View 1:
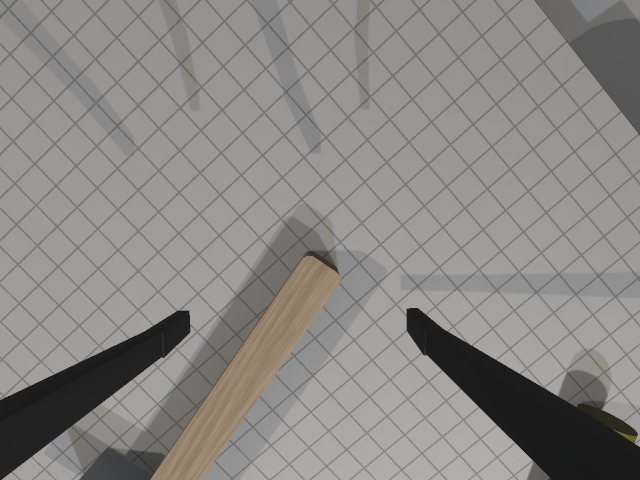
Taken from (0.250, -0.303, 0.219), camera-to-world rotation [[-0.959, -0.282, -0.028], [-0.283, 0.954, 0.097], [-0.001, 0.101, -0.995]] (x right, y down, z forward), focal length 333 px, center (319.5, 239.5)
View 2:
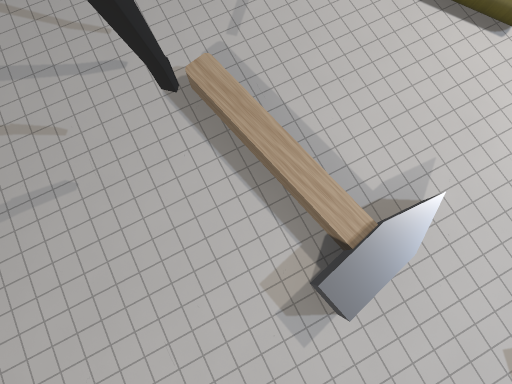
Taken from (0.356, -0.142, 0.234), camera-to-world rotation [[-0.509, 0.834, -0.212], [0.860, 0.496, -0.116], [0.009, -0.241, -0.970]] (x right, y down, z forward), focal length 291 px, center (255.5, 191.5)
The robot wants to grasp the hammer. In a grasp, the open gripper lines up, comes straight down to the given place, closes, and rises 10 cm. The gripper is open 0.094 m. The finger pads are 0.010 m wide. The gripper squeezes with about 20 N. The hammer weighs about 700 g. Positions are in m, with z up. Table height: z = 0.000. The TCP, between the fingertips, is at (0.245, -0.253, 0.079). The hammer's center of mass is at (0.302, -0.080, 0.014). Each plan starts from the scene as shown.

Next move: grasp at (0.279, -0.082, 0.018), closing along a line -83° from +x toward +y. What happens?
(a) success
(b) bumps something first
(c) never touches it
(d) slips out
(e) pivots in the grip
b

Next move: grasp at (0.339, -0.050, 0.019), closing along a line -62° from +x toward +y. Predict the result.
It slips out as the fingers close.

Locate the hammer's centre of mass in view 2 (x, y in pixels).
(361, 244)
